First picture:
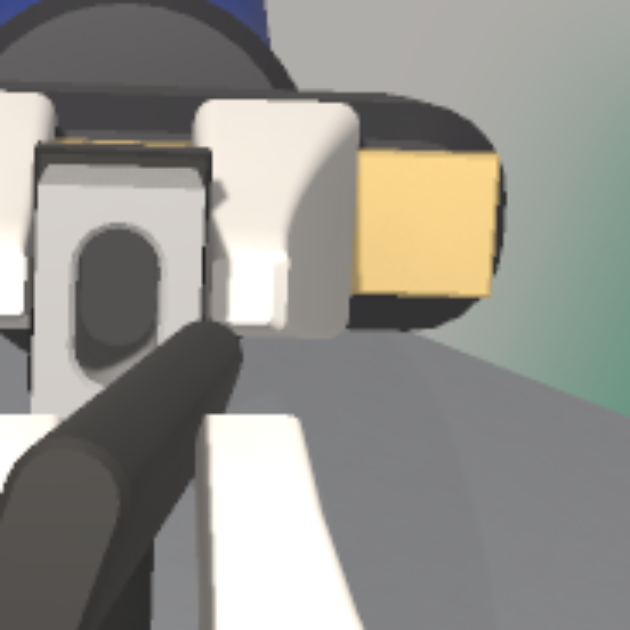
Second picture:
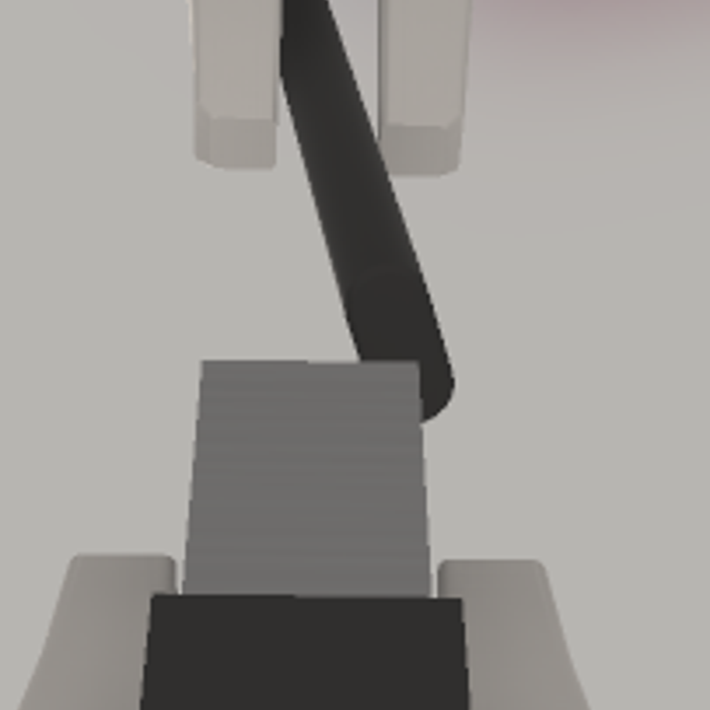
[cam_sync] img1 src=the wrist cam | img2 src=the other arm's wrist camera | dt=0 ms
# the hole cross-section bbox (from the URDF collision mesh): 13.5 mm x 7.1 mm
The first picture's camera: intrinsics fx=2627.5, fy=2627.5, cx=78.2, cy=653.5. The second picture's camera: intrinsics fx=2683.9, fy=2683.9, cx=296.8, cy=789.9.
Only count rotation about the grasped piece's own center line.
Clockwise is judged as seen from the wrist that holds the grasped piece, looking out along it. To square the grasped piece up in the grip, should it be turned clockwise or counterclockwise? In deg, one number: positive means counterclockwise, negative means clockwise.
20

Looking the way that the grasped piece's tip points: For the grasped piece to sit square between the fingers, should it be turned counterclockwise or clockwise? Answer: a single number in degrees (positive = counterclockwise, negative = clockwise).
20

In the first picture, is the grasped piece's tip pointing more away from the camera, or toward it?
away
